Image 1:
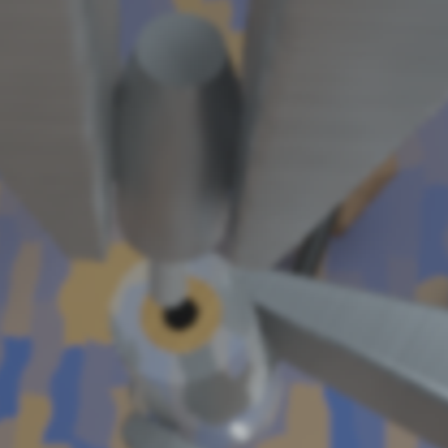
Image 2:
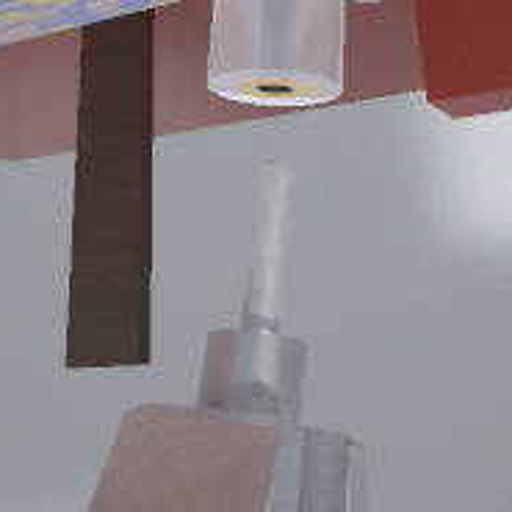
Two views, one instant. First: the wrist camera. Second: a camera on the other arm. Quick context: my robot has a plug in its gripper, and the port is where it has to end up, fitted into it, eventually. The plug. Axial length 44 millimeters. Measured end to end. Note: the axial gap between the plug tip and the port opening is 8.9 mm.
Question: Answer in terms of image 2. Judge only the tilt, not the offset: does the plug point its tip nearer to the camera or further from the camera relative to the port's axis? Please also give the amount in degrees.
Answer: 9° further
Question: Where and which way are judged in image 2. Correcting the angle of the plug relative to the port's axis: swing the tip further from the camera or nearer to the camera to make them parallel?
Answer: Nearer
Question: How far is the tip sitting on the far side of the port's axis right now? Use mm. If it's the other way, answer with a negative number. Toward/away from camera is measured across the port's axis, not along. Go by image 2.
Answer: -1
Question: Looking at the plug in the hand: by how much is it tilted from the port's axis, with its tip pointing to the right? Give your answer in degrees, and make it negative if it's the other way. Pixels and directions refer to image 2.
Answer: +5
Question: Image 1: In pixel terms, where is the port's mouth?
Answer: [180, 313]
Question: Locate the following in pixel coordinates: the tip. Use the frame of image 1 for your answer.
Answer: [167, 291]
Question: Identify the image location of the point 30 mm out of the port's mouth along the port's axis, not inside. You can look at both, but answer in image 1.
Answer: [134, 183]
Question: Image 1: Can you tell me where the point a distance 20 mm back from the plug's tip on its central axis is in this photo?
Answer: [172, 203]
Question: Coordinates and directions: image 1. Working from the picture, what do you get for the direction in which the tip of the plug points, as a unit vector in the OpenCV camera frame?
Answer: [-0.05, 0.47, 0.88]
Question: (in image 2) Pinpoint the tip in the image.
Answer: [280, 165]
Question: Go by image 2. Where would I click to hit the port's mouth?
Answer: [275, 88]
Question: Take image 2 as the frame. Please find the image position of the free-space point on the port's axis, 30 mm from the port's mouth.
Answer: [259, 374]
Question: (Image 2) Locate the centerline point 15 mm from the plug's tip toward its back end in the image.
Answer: [262, 307]
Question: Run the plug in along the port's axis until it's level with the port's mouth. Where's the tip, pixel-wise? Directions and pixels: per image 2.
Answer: [284, 88]
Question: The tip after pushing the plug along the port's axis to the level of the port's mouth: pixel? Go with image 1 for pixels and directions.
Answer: [179, 324]
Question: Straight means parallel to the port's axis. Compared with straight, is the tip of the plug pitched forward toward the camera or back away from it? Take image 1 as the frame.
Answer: The tip is pitched back away from the camera.
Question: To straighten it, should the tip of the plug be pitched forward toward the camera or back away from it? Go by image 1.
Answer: The tip should be pitched forward toward the camera.
